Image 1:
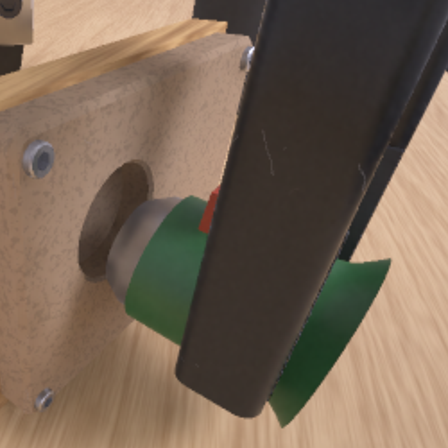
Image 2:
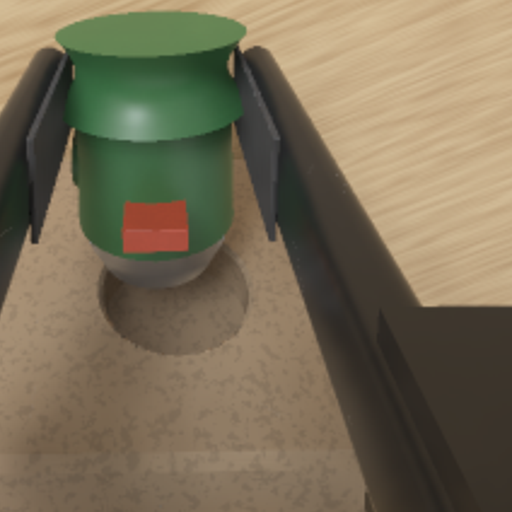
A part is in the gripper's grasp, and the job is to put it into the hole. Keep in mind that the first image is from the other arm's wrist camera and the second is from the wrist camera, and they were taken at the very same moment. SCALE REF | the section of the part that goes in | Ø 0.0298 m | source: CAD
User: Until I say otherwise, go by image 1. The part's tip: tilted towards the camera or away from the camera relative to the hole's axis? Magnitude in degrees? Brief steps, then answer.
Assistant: Tip at (132, 242)
30 mm back along its center line: (244, 300)
If it were straight, that would be at (247, 292)
The difference has a component of 2.0 px away from the camera
At about 0.81 px/mm, that's 2.0 / 0.81 = 2.5 mm
Its back end leans asin(2.5 / 30) = 5° that way, so its tip points towards the camera
Final answer: Towards, 5 deg
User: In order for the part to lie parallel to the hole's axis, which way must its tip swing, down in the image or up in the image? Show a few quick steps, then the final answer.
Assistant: Tip at (132, 242)
30 mm back along its center line: (244, 300)
If it were straight, that would be at (247, 292)
The difference has a component of 8.7 px down in the image
At about 4.51 px/mm, that's 8.7 / 4.51 = 1.9 mm
Its back end leans asin(1.9 / 30) = 4° that way, so its tip points up in the image
Final answer: Down
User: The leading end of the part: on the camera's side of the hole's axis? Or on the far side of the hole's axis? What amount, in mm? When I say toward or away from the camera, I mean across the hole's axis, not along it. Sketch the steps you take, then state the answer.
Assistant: Image 1: tip at (132, 242), hole at (118, 223)
Image 2: tip at (157, 250), hole at (175, 282)
Let g be the gap along the axis, d the offset away from image 1's camera, and s the offset downward in image 1
s ≈ 2.9 mm
In image 1 it looks 5.1 mm out along the axis: 0.9 g + 0.44 d - 0.01 s = 5.1
In image 2 it looks -3.9 mm across the axis (right is positive): -0.83 d + 0.56 s = -3.9
Solving: g = 2.4 mm, d = 6.7 mm
Final answer: Far side, 6.7 mm
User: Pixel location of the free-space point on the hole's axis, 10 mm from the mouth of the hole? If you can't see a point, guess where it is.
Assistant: (153, 238)
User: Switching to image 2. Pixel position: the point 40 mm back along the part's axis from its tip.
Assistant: (152, 70)
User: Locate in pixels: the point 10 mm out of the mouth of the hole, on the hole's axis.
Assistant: (175, 239)
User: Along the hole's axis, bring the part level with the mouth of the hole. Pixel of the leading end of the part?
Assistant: (157, 259)
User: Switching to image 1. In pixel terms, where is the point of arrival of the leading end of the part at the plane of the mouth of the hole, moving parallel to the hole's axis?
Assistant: (124, 238)
